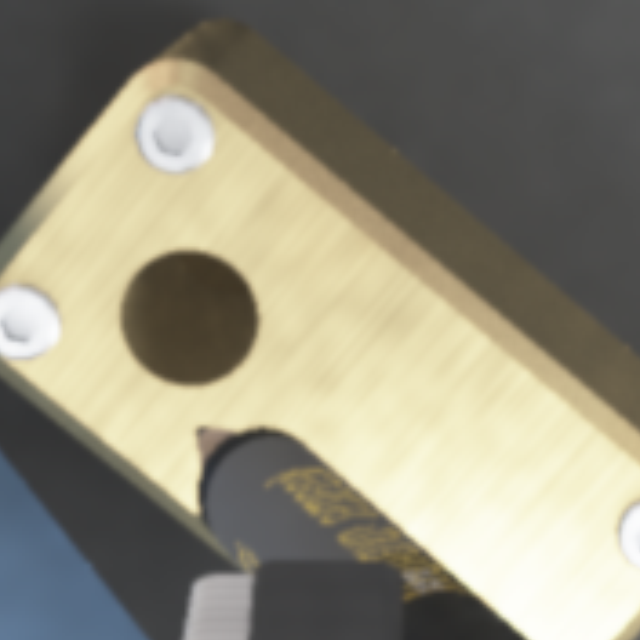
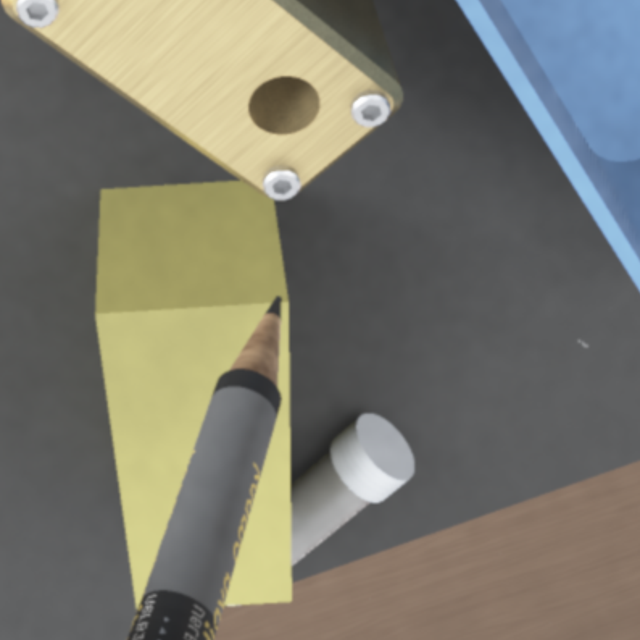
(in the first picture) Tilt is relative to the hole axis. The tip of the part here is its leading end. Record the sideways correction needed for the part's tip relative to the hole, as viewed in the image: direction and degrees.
Right, 18.1°
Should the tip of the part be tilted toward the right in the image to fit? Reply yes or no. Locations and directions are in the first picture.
yes
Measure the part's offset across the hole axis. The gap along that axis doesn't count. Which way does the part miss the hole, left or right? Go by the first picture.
right
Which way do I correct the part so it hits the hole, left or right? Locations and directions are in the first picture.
left
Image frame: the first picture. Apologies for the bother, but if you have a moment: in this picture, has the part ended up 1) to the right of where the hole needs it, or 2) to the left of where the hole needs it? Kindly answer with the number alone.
1
